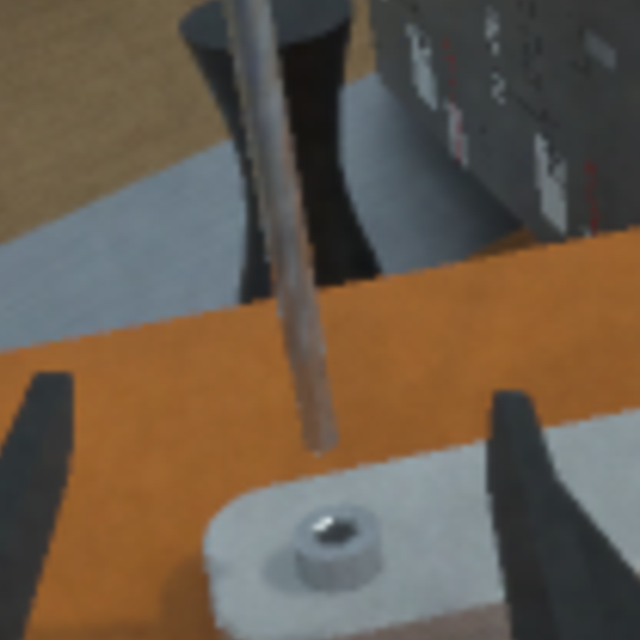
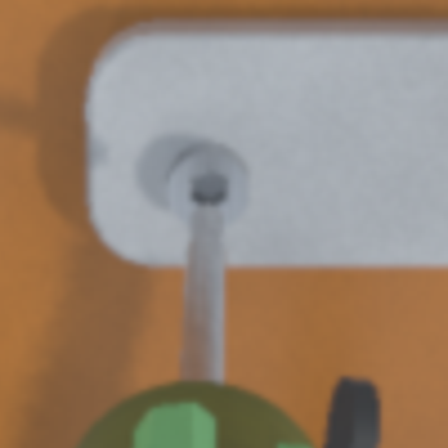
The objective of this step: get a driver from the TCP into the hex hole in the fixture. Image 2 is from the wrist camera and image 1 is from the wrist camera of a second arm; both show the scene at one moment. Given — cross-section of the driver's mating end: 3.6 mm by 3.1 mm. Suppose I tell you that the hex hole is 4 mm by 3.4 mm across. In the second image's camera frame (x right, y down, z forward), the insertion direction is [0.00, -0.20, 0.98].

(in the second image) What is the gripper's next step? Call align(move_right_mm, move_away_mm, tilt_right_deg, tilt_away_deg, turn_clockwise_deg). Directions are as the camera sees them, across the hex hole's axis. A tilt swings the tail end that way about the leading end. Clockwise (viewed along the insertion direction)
align(0.0, 0.0, 0, 0, 0)
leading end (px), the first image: (321, 444)
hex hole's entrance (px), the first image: (335, 531)
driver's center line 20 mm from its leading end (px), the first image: (289, 255)
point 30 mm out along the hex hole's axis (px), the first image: (289, 256)
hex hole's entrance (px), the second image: (208, 191)
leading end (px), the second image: (207, 220)
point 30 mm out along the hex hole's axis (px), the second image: (204, 283)
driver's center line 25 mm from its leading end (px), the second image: (204, 301)
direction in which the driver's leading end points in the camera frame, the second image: [0.00, -0.20, 0.98]
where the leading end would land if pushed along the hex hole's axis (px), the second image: (208, 191)
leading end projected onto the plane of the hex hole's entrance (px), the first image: (335, 531)
